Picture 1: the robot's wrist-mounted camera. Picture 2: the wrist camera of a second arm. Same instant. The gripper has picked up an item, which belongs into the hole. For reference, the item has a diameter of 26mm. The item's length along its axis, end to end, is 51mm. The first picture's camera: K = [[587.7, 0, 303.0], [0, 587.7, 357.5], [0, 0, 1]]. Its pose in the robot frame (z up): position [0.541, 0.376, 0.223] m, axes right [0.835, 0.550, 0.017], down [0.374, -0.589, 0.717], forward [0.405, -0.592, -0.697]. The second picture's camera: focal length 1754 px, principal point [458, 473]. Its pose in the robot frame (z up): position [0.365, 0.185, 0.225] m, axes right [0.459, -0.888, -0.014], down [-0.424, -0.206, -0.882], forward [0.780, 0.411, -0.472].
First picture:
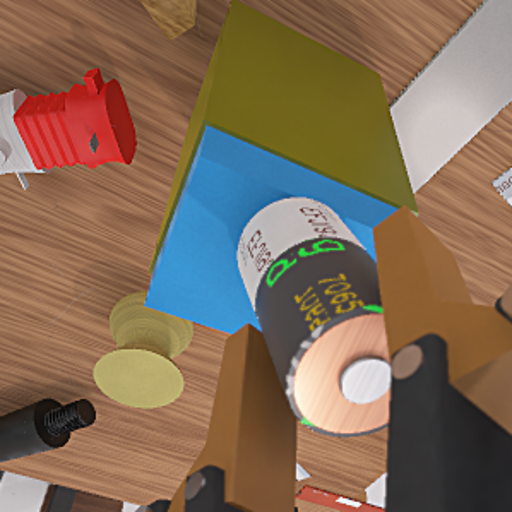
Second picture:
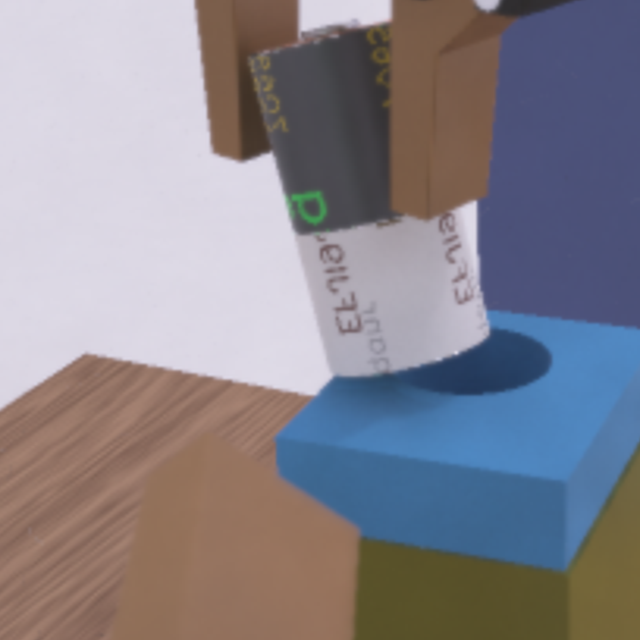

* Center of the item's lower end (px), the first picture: [293, 252]
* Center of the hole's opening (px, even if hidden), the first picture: [311, 276]
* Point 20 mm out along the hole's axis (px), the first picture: [314, 332]
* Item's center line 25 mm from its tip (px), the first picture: [322, 304]
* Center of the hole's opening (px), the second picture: [470, 359]
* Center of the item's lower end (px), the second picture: [409, 352]
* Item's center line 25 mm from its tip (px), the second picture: [371, 197]
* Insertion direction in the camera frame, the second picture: [0.01, 0.88, 0.47]
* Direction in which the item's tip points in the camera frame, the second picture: [0.23, 0.94, 0.27]
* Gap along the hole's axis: 4 mm
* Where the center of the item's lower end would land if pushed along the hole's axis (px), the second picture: [410, 374]
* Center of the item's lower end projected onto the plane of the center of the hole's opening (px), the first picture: [293, 243]
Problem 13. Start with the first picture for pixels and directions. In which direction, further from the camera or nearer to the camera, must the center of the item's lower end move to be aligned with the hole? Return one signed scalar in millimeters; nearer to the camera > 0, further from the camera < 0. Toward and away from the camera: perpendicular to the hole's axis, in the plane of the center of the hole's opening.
-10
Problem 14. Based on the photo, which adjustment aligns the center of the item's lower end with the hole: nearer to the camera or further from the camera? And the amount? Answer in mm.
Further, 10 mm
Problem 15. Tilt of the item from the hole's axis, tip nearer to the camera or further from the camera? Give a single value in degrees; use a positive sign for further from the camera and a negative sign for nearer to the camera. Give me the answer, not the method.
11
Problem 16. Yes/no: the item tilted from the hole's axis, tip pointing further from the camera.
Yes
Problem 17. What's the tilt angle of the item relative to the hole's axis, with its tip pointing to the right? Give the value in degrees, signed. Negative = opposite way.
-13
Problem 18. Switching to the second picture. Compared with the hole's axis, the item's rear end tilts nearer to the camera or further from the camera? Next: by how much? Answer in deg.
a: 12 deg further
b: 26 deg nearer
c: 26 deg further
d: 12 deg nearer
a
